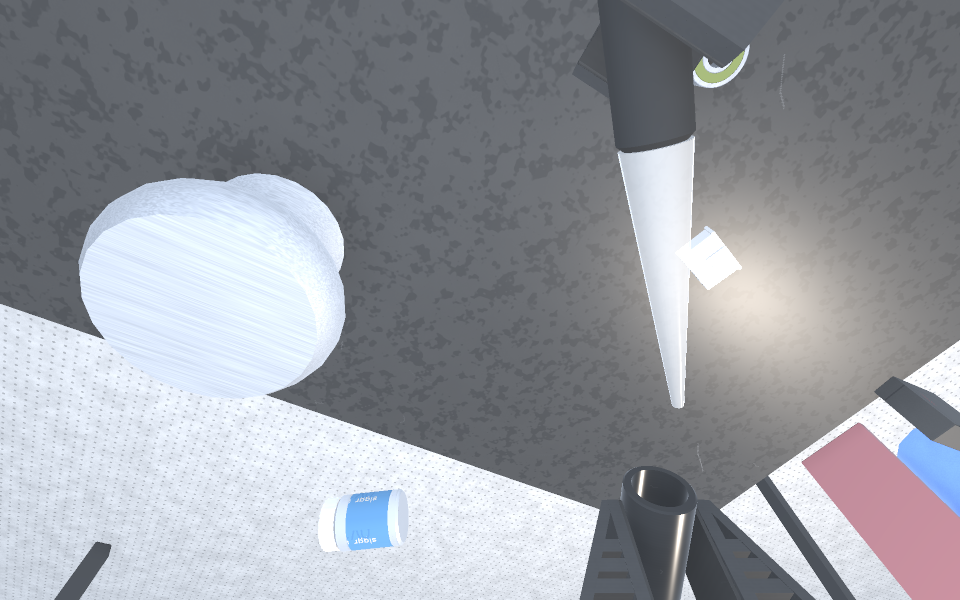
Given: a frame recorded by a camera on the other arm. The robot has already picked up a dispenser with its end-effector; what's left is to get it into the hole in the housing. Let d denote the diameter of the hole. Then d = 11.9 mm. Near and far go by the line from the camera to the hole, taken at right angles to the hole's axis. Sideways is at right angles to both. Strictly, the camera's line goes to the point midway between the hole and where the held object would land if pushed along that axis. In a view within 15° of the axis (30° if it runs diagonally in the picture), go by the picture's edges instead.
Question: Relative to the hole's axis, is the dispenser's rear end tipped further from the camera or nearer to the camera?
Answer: Nearer

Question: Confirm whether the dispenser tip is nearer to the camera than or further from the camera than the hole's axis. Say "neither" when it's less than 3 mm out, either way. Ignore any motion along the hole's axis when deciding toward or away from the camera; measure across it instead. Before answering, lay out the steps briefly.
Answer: Tip at (677, 404), hole at (659, 487)
Gap along the axis ≈ 22.3 mm
Pushed straight in, it lands at (664, 495)
Its miss has a component of 6.3 px nearer to the camera
Scale that way ≈ 2.88 px/mm
Offset = 6.3 / 2.88 = 2.2 mm
Answer: neither

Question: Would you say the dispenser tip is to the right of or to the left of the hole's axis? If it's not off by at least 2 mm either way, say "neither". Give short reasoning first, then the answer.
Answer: Tip at (677, 404), hole at (659, 487)
Gap along the axis ≈ 22.3 mm
Pushed straight in, it lands at (664, 495)
Its miss has a component of 6.9 px to the right
Scale that way ≈ 5.08 px/mm
Offset = 6.9 / 5.08 = 1.4 mm
Answer: neither

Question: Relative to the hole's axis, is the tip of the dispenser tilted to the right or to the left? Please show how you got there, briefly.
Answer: Tip at (677, 404)
50 mm back along its center line: (655, 154)
If it were straight, that would be at (715, 144)
The difference has a component of 55.9 px to the left
At about 6.65 px/mm, that's 55.9 / 6.65 = 8.4 mm
Its rear end leans asin(8.4 / 50) = 10° that way, so its tip points to the right
Answer: Right

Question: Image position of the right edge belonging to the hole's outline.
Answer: (688, 496)

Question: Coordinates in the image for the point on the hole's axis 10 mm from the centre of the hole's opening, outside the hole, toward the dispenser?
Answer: (664, 448)
